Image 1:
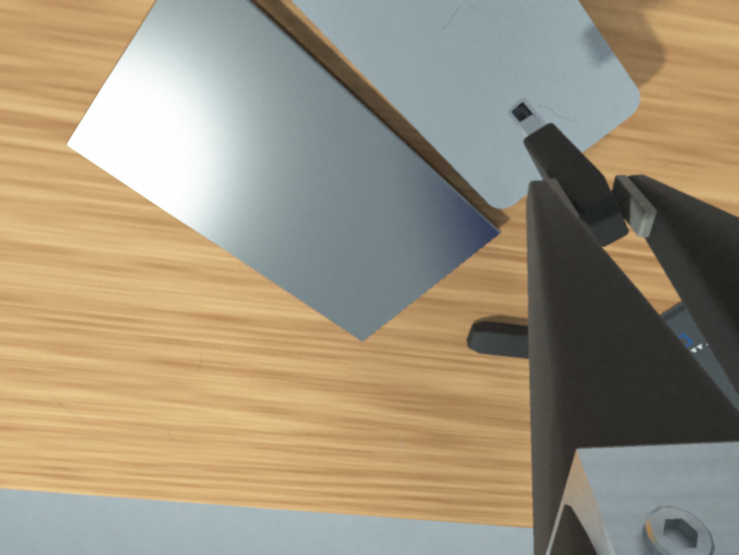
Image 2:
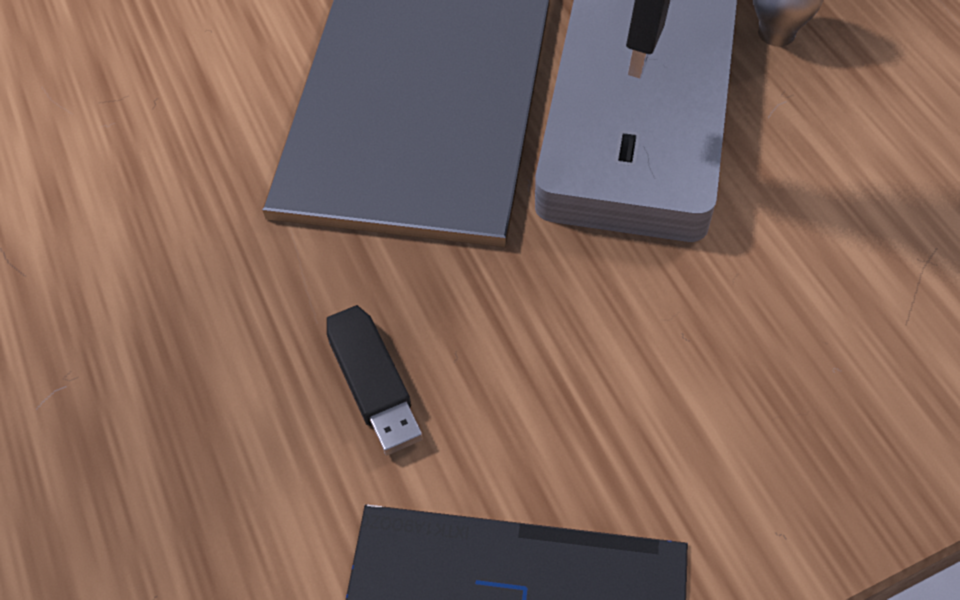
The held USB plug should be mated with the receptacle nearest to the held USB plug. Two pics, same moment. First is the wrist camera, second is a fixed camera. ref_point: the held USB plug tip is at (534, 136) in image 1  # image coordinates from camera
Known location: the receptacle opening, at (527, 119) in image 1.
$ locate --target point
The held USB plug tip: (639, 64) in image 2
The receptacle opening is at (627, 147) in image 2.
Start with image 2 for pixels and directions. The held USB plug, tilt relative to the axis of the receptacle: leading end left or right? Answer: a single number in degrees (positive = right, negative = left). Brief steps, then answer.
Leading end at (639, 64)
20 mm back along its center line: (649, 16)
If it were straight, that would be at (645, 16)
The difference has a component of 3.4 px right
At about 3.36 px/mm, that's 3.4 / 3.36 = 1.0 mm
Its back end leans asin(1.0 / 20) = 3° that way, so its leading end points left
Answer: -3
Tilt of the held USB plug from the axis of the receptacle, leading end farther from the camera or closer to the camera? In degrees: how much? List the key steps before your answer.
If it were straight, the held USB plug would be seen about 45° from end-on
It's seen about 45° from end-on
Its back end leans 45 - 45 = 0°
Answer: 0°
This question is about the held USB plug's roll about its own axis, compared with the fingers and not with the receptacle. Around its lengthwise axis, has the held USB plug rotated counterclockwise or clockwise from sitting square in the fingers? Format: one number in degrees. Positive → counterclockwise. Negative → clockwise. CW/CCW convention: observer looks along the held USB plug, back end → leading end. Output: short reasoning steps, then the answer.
Across its leading end, its midline runs from (632, 62) to (646, 66)
Square in the fingers, that would run from (634, 60) to (644, 68)
So it's rolled about 31° counterclockwise
Answer: 31
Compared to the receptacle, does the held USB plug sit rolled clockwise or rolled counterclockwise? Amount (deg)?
10° clockwise
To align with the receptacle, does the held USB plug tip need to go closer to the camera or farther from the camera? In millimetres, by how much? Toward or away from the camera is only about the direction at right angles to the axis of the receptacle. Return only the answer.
9.2 mm closer
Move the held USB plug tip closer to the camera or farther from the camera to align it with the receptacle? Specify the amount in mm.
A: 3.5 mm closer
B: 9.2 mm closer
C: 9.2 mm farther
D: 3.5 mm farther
B
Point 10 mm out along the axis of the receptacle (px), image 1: (535, 131)
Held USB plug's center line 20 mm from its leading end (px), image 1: (558, 164)
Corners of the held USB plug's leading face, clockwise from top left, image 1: (517, 123), (532, 113), (550, 148), (535, 157)
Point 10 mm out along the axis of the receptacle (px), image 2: (630, 128)
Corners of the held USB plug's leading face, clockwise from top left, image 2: (637, 49), (651, 53), (640, 79), (626, 75)
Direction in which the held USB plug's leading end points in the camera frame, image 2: [-0.02, 0.52, 0.85]
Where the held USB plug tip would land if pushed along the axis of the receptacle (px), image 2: (630, 127)
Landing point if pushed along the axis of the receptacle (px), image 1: (510, 100)
